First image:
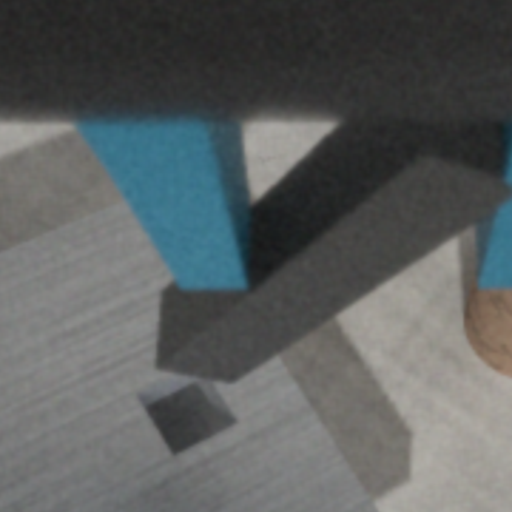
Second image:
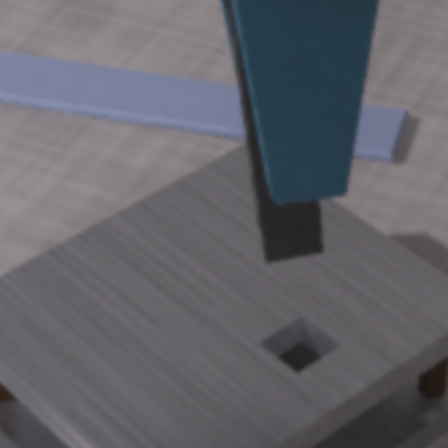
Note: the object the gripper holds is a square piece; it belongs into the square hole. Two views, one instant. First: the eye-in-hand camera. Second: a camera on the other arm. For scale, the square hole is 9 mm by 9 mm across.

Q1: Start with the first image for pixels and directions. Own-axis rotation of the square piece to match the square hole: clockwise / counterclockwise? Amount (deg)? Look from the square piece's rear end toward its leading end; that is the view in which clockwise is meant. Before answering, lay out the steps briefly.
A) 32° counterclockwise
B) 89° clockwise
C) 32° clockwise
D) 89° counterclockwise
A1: Across its leading end, its midline runs from [161, 333] to [227, 346]
Matched to the square hole, that would run from [165, 352] to [223, 328]
So it's rolled about 32° clockwise
=> A
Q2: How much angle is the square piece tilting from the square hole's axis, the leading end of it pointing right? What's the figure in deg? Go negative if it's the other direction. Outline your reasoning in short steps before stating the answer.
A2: Leading end at [194, 339]
50 mm back along its center line: [464, 125]
If it were straight, that would be at [258, 5]
The difference has a component of 226.1 px right
At about 14.77 px/mm, that's 226.1 / 14.77 = 15.3 mm
Its rear end leans asin(15.3 / 50) = 18° that way, so its leading end points left
=> -18
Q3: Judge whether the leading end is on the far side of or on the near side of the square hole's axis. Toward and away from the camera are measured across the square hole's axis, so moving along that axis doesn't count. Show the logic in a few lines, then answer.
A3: The first image: leading end at [194, 339], square hole at [187, 408]
The second image: leading end at [289, 236], square hole at [299, 344]
Let g be the gap along the axis, d the offset away from the first image's camera, and s the offset to the right in the first image
s ≈ -0.7 mm
In the first image it looks 7.1 mm out along the axis: 0.4 g + 0.92 d + 0.01 s = 7.1
In the second image it looks 15.9 mm out along the axis: 0.72 g + 0.03 d - 0.69 s = 15.9
Solving: g = 21.5 mm, d = -1.6 mm
=> Near side
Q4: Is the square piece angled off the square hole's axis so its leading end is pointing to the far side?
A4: Yes
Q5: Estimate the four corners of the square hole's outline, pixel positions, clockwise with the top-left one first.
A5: [135, 394], [200, 362], [238, 422], [173, 455]
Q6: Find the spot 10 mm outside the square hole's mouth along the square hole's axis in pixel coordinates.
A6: [194, 373]
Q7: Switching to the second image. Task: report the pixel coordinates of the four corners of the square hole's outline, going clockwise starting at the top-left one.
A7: [258, 343], [301, 316], [340, 346], [297, 373]
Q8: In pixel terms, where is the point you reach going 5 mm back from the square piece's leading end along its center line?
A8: [287, 217]
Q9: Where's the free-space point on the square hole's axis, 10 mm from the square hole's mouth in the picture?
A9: [300, 297]
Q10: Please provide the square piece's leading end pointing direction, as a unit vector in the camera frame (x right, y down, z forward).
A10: [0.13, 0.45, 0.88]
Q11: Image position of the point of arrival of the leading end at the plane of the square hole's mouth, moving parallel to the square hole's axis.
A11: [289, 341]
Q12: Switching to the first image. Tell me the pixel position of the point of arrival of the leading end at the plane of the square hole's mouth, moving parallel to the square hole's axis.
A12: [179, 419]
